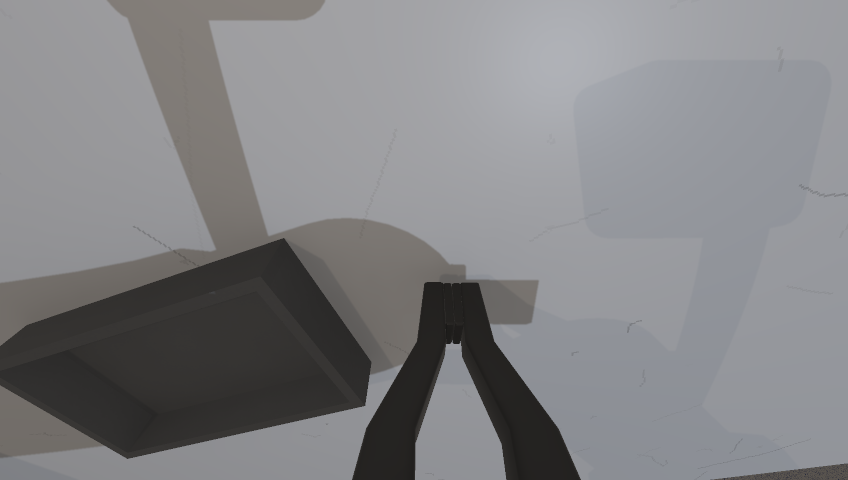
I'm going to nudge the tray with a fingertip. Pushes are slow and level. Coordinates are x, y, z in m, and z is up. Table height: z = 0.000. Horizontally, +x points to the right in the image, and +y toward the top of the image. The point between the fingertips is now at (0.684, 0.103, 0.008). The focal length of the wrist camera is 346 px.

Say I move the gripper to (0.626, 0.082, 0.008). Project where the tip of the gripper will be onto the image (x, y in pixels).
(282, 339)

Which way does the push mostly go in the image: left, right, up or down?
left

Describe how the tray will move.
It slides along with almost no turn.

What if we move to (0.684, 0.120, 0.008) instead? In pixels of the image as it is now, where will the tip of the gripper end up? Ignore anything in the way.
(453, 248)

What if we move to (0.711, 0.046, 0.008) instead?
(512, 398)

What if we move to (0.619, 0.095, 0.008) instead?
(250, 311)

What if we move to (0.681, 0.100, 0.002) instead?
(440, 288)

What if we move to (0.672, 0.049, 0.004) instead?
(415, 386)
